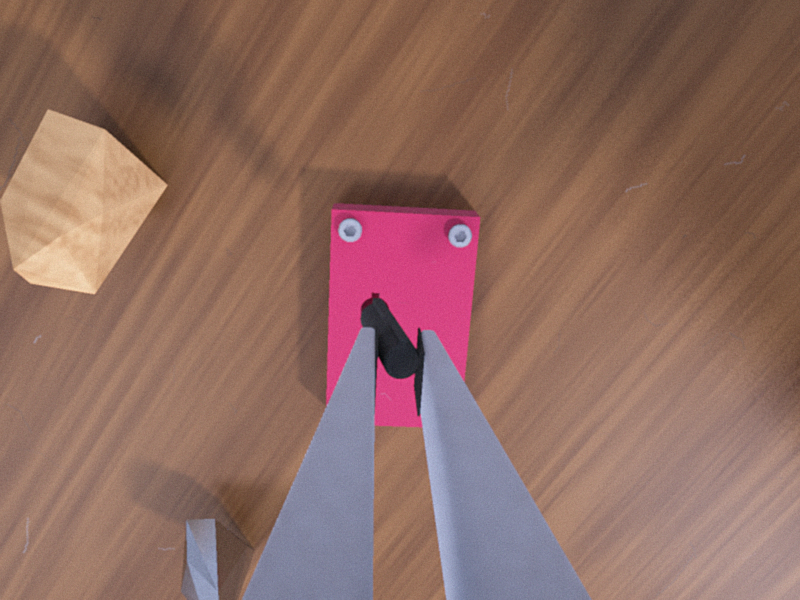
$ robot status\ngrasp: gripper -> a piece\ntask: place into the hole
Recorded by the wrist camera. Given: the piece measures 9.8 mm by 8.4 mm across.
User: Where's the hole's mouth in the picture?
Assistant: (374, 311)

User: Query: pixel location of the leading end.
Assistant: (375, 317)

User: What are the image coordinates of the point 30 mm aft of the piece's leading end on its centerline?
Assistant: (402, 362)

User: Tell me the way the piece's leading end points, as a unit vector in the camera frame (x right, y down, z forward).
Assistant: [-0.23, -0.31, 0.92]

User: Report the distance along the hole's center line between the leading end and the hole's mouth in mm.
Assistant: 22.9 mm

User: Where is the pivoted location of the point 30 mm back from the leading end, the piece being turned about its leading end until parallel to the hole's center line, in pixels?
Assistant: (375, 363)

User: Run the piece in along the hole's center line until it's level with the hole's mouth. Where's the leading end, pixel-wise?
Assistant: (375, 291)

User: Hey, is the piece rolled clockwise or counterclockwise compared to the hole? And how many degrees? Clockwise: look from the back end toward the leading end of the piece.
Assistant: 0°

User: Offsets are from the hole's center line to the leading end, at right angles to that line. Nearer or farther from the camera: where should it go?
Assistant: farther

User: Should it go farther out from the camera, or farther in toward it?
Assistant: Farther out from the camera, 6.1 mm.

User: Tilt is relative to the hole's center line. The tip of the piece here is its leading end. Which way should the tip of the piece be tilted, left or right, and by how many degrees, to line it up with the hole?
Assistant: Right, 12 degrees

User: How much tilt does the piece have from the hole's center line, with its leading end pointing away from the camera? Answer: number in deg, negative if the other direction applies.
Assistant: 0

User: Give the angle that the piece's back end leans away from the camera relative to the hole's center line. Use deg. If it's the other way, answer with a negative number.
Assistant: 0
